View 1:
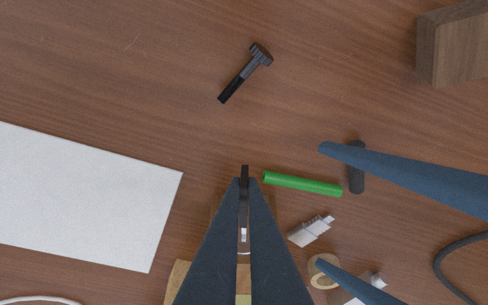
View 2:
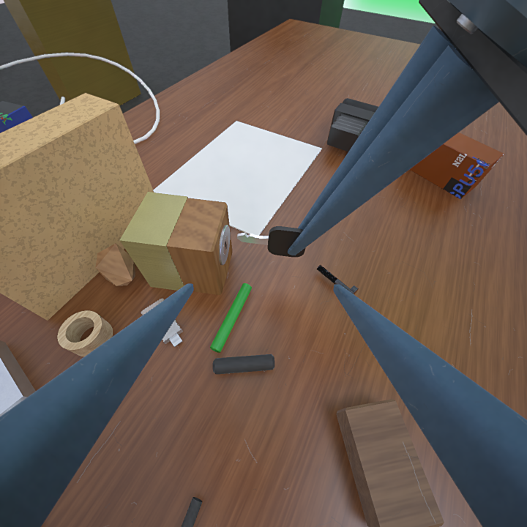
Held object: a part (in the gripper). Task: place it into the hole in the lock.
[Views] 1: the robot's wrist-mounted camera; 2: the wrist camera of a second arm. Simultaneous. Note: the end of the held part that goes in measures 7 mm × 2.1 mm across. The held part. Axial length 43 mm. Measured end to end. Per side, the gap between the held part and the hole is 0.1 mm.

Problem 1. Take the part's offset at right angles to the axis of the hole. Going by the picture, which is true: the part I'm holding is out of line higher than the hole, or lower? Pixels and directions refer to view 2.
higher

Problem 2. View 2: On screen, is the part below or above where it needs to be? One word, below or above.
above

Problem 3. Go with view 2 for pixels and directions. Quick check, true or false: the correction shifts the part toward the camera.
False

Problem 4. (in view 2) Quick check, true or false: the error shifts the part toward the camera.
True
